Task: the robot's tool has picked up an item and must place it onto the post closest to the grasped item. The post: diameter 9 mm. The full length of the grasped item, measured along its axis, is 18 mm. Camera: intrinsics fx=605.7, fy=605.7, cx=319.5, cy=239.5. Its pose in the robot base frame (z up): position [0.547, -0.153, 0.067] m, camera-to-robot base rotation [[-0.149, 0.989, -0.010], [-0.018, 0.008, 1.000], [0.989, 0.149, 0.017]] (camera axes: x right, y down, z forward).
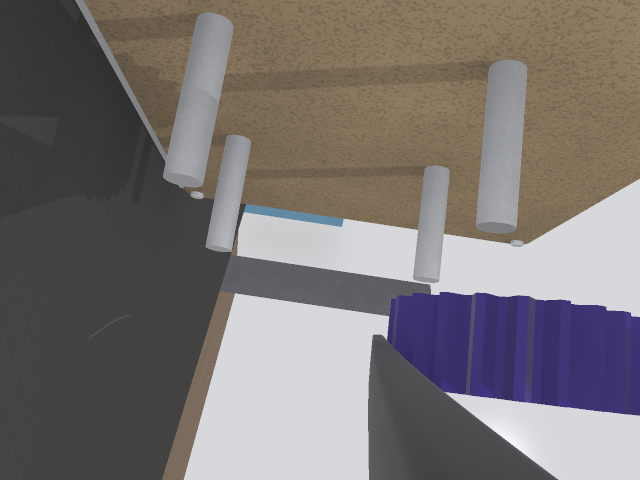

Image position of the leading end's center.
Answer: [509, 312]
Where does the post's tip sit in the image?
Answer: [495, 227]
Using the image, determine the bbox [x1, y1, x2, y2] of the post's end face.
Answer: [475, 222, 516, 233]
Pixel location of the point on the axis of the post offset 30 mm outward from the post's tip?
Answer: [485, 359]
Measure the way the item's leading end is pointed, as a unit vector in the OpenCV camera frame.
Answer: [0.12, -0.97, 0.21]
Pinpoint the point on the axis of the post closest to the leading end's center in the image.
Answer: [489, 311]
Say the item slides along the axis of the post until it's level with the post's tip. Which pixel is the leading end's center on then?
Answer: [515, 227]
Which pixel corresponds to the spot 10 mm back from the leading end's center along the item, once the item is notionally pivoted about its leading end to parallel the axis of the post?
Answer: [506, 358]
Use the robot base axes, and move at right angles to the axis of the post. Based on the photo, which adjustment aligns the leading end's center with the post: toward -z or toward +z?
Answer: -z
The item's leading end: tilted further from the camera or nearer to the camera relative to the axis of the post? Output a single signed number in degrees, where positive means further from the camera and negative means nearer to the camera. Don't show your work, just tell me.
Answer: -2
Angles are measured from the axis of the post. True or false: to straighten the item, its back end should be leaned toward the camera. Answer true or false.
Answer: true
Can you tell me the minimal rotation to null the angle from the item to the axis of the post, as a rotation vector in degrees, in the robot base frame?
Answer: [0, 1, -2]
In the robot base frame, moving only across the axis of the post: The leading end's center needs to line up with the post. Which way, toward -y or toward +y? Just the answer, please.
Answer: +y
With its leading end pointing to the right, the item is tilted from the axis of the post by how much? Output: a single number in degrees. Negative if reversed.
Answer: -1
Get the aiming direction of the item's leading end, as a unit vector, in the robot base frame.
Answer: [-0.98, 0.20, -0.02]
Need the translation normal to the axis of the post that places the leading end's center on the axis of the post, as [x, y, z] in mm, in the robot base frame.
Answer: [0.6, 2.7, -3.5]
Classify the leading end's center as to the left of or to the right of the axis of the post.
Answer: Right
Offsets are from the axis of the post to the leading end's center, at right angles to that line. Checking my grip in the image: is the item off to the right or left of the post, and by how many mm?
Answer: Right, 4.2 mm
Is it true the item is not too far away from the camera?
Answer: Yes
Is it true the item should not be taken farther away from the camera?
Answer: No
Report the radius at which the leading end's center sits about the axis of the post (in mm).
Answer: 4.5
